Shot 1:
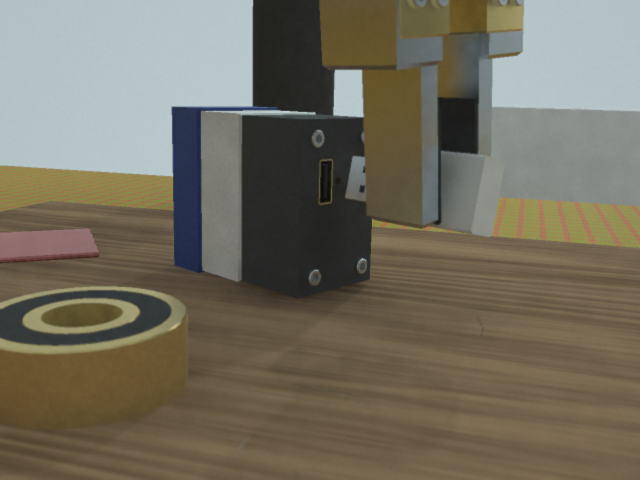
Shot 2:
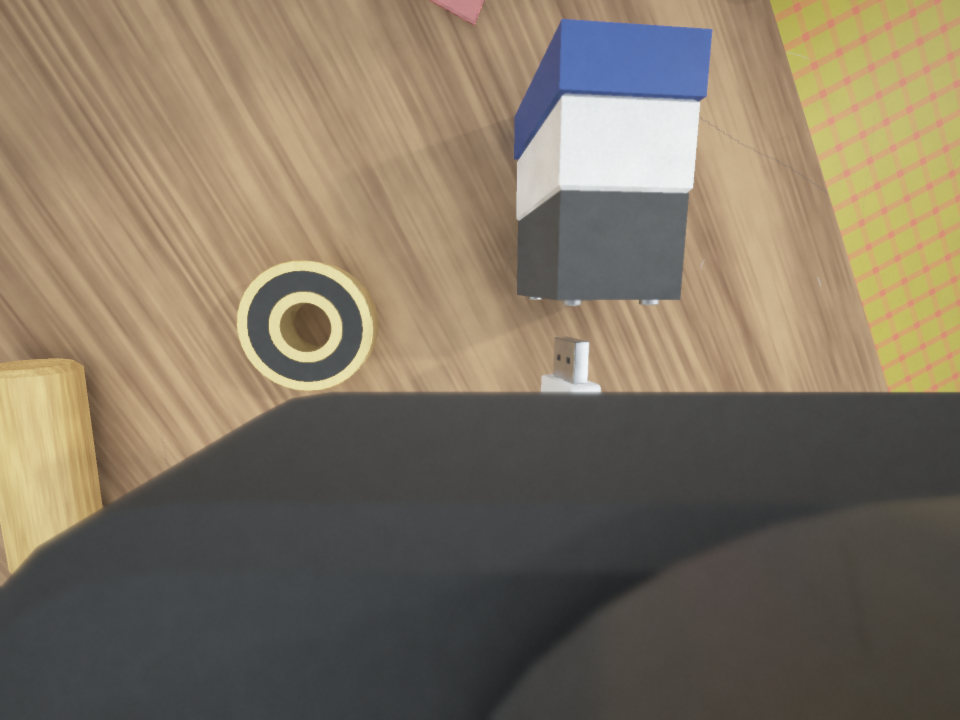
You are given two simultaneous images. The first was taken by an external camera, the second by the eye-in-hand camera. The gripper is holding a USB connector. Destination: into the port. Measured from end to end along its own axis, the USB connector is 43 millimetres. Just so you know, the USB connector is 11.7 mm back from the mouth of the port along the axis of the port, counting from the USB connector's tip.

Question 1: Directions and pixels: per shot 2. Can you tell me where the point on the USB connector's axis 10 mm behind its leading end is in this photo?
(569, 372)

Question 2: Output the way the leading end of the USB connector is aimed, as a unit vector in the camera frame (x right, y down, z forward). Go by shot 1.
[-0.72, -0.15, 0.68]

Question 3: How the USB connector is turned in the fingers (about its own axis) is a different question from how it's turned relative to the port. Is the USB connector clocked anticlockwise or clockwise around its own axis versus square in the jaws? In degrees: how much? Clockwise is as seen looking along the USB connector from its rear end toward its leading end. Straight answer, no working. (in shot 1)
clockwise, 19.0 degrees

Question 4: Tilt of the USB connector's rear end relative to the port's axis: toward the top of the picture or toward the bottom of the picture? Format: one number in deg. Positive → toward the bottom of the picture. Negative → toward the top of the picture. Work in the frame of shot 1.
0.0

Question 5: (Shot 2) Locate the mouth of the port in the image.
(573, 297)

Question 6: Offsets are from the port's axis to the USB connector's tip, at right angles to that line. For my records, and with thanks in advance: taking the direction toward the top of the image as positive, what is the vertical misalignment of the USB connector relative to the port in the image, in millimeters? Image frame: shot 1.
+2.1 mm

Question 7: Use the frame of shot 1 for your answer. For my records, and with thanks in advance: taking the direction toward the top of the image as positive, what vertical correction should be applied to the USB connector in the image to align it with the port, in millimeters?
-2.1 mm

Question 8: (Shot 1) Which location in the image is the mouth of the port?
(325, 181)

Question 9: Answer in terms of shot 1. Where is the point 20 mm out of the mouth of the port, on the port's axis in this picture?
(378, 189)

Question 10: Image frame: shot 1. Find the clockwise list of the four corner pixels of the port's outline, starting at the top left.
(320, 161), (331, 160), (330, 201), (319, 203)

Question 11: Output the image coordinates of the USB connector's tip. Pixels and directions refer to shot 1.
(353, 178)

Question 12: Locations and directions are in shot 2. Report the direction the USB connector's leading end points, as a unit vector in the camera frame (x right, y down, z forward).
[0.00, -0.98, -0.18]

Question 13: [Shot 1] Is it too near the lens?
Yes

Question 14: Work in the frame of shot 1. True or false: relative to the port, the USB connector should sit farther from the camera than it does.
True

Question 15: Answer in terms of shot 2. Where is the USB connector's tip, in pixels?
(571, 339)

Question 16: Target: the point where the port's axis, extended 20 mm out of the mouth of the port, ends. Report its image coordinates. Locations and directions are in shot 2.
(571, 365)

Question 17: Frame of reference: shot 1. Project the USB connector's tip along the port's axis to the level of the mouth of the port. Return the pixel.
(323, 174)

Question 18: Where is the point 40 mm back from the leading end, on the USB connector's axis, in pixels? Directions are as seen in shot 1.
(478, 195)

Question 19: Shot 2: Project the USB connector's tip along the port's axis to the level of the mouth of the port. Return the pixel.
(572, 298)

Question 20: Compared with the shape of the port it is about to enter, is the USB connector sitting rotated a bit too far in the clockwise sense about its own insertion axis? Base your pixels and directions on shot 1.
Yes

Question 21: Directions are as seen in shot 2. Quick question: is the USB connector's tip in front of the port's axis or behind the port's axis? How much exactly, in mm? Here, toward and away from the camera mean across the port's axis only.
in front, 2.6 mm

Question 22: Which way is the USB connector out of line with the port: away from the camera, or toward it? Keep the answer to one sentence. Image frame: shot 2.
It is out of line toward the camera.
